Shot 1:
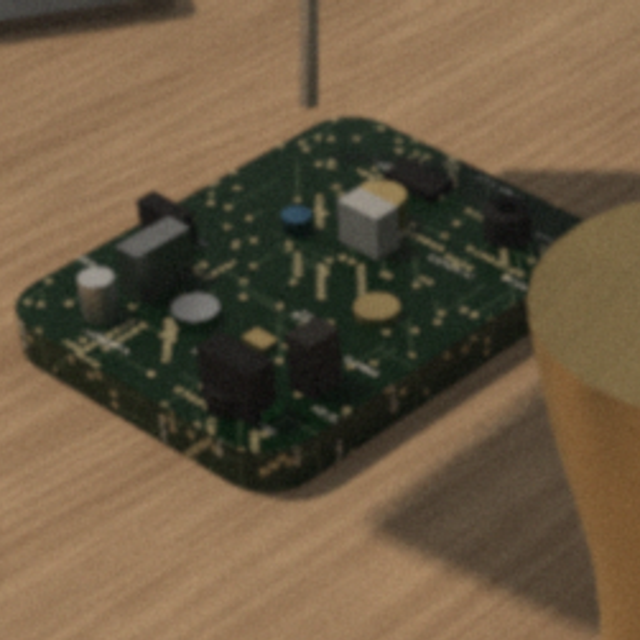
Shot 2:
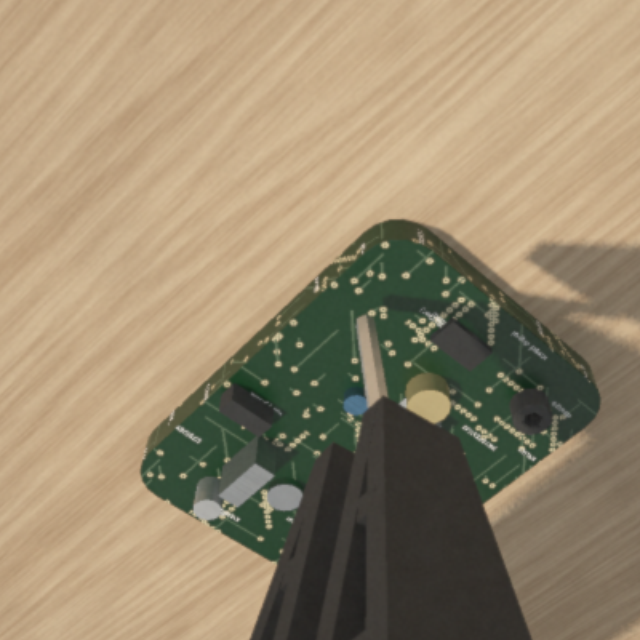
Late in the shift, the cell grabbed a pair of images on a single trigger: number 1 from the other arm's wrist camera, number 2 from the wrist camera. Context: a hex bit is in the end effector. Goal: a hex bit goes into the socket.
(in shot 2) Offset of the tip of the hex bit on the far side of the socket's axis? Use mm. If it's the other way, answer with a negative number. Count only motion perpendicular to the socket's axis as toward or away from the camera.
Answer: -28.5
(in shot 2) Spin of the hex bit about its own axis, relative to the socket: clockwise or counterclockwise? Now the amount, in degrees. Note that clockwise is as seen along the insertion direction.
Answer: Hard to tell from this view: somewhere between 14° clockwise and 15° counterclockwise. I'd look again from closer, or from another side.
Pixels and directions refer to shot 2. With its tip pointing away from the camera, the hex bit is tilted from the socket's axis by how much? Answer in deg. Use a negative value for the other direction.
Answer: +4
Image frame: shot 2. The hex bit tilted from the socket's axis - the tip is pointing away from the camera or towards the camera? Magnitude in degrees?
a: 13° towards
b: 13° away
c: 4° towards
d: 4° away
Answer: d
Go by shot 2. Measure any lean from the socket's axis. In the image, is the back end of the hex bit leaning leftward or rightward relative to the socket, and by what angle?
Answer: Rightward, 5°
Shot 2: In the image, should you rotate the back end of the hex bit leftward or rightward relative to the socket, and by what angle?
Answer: Leftward, 5°
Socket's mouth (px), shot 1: (507, 206)
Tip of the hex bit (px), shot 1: (308, 104)
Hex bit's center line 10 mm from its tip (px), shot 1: (309, 40)
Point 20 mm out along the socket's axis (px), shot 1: (508, 78)
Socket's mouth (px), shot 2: (533, 421)
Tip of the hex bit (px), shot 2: (365, 322)
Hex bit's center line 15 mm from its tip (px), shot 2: (373, 373)
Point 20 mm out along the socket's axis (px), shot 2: (552, 502)
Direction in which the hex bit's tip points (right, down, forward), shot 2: [-0.14, -0.48, 0.87]
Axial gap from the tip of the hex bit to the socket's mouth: 3.1 mm
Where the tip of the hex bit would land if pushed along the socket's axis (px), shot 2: (364, 311)
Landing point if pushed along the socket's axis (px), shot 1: (310, 123)
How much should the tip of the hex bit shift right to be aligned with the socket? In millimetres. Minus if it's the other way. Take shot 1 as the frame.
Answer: +29.5
